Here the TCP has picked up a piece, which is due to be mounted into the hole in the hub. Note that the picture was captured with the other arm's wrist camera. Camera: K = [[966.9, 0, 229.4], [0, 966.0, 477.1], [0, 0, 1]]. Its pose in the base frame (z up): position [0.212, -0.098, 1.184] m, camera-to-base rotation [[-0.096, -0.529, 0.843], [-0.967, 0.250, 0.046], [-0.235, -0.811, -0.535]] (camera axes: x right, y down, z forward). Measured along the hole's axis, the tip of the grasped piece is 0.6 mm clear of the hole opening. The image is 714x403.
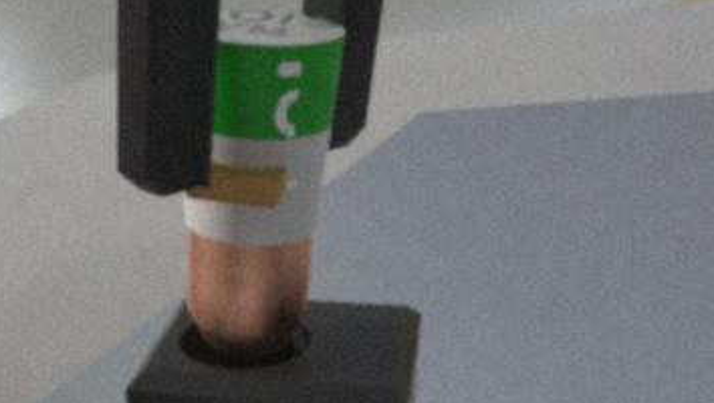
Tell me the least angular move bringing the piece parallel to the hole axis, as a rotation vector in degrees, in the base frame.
[-4, 2, 0]
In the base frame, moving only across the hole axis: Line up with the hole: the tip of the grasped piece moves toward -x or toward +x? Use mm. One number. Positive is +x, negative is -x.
0.4
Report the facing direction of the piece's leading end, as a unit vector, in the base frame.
[0.06, 0.27, -0.96]
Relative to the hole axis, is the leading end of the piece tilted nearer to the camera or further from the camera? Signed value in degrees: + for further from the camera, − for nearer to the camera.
2
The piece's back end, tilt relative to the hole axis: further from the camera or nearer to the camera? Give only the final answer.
nearer
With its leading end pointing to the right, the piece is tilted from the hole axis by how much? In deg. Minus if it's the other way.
-4
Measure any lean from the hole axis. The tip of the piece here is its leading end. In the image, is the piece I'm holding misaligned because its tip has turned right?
No
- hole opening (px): (244, 338)
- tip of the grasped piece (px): (245, 335)
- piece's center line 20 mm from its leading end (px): (253, 174)
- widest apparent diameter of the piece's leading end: 83 px
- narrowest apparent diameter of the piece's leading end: 38 px
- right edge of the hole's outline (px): (310, 336)
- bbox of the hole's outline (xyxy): [179, 311, 311, 369]
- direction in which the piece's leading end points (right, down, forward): [-0.04, 0.81, 0.58]
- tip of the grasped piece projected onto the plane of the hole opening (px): (245, 340)
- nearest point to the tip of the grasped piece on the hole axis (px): (244, 334)
